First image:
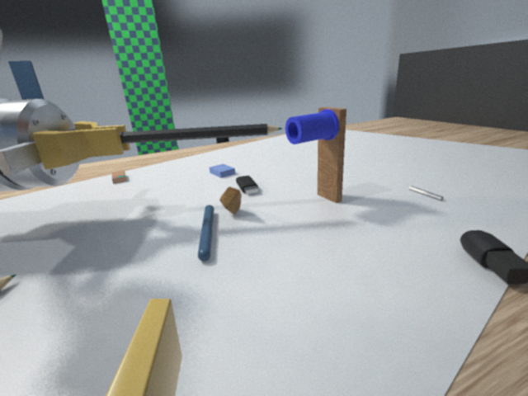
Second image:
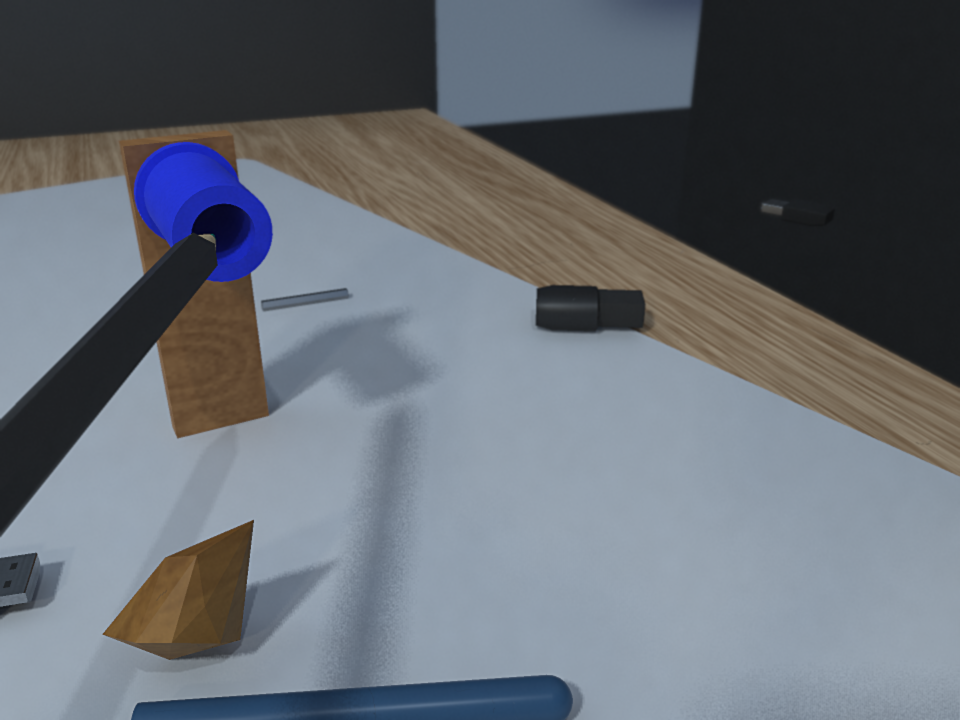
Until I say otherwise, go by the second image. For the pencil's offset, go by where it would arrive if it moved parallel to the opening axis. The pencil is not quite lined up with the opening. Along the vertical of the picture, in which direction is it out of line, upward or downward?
Upward
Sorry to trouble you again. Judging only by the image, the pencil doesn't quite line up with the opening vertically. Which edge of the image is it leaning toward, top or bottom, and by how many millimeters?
Top, 2.7 mm
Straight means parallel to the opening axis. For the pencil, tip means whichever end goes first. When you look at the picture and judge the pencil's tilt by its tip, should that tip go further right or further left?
The tip should go further left.
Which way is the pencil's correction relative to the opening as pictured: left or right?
Right
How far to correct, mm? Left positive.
-4.0 mm
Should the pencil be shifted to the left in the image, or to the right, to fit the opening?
It should be shifted to the right.
